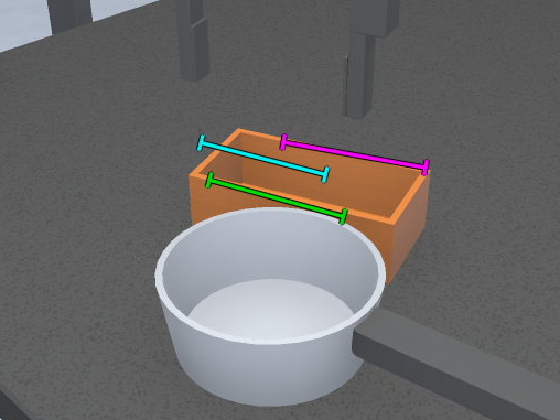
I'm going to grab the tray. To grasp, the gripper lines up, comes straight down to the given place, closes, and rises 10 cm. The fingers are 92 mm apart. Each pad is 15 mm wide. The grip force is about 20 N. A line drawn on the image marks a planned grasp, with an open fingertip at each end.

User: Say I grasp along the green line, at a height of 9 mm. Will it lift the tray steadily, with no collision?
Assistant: Yes.
